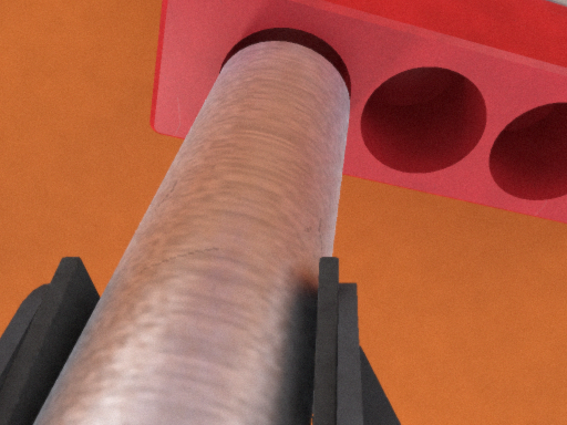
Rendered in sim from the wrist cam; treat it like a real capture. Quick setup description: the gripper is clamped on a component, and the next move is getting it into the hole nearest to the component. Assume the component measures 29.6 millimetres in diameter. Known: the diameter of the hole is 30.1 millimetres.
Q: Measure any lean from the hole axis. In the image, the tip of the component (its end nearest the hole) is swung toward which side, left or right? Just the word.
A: right
